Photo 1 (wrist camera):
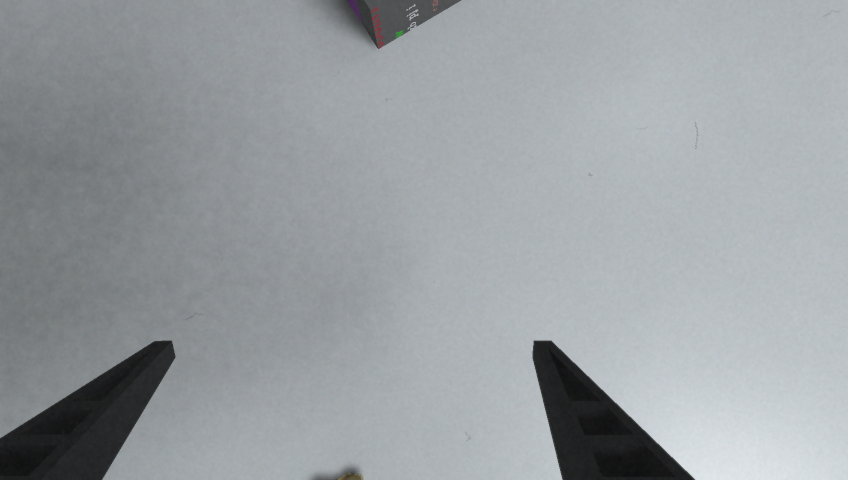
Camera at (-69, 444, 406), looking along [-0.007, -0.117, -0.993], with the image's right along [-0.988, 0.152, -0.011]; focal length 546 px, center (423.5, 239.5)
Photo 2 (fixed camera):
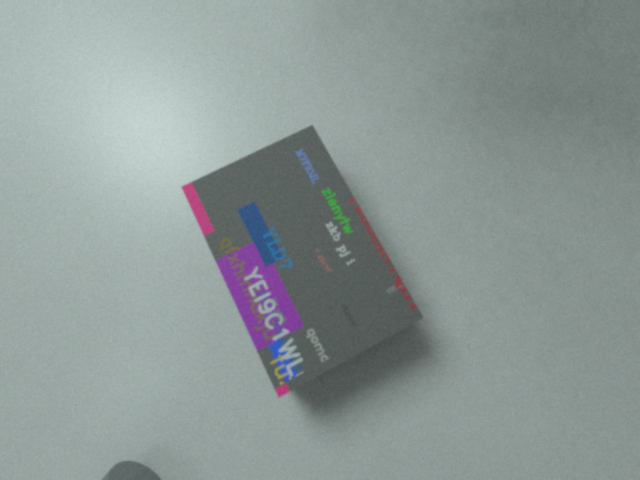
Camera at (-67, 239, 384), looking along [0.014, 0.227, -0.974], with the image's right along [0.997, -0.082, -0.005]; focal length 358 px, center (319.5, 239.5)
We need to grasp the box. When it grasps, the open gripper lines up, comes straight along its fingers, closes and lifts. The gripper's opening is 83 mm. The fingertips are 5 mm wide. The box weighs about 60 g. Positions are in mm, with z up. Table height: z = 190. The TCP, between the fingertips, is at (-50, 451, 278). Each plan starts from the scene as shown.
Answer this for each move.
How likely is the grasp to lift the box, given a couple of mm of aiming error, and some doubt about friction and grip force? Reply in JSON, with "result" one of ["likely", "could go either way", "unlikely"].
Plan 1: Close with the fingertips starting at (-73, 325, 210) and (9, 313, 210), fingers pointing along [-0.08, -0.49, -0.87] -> {"result": "unlikely"}
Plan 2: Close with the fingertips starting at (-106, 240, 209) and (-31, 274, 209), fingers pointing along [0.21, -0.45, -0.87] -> {"result": "likely"}
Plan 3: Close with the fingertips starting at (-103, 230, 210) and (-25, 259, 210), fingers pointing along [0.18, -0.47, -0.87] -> {"result": "likely"}
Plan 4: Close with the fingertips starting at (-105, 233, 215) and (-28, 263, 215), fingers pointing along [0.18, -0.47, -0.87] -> {"result": "likely"}
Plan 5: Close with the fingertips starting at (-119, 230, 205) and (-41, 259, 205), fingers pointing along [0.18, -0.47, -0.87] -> {"result": "unlikely"}
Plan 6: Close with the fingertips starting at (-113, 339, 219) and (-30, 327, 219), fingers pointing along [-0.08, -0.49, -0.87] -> {"result": "unlikely"}
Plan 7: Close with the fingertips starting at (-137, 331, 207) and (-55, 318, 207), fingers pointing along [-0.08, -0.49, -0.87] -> {"result": "unlikely"}
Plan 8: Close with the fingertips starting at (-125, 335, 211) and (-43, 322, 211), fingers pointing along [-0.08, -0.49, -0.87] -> {"result": "unlikely"}
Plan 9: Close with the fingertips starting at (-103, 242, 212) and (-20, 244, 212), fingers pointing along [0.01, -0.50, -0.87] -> {"result": "could go either way"}
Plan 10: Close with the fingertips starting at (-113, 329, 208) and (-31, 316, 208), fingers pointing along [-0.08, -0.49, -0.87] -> {"result": "unlikely"}
